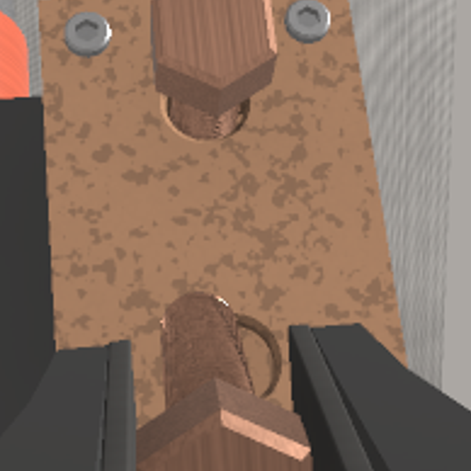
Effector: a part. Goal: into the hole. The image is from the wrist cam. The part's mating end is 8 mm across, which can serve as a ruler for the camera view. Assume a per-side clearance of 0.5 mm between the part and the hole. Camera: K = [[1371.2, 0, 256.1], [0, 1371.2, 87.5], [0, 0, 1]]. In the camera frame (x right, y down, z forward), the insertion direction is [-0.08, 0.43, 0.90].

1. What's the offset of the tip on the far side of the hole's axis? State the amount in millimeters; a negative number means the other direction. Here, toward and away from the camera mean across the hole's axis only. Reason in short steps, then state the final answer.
Tip at x=198, y=327, hole at x=233, y=361
Gap along the axis ≈ 4.8 mm
Pushed straight in, it lands at x=196, y=339
Its miss has a component of 13.6 px away from the camera
Scale that way ≈ 9.26 px/mm
Offset = 13.6 / 9.26 = 1.5 mm
Answer: +1.5

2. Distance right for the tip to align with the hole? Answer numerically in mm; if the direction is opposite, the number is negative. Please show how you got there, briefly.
Tip at x=198, y=327, hole at x=233, y=361
Gap along the axis ≈ 4.8 mm
Pushed straight in, it lands at x=196, y=339
Its miss has a component of 40.3 px left
Scale that way ≈ 9.43 px/mm
Offset = 40.3 / 9.43 = 4.3 mm
Answer: +4.3

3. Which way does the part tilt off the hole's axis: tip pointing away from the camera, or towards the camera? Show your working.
Tip at x=198, y=327
30 mm back along its center line: x=215, y=433
If it were straight, that would be at x=214, y=227
The difference has a component of 184.9 px towards the camera
At about 11.82 px/mm, that's 184.9 / 11.82 = 15.6 mm
Its back end leans asin(15.6 / 30) = 31° that way, so its tip points away from the camera
Answer: Away

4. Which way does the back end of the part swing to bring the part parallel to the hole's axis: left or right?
Left

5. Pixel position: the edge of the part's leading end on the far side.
x=208, y=292

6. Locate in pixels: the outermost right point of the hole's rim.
x=275, y=370

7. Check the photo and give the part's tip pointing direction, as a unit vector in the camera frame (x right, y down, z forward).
[-0.09, -0.11, 0.99]

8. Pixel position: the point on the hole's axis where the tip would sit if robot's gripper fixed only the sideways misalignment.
x=236, y=349
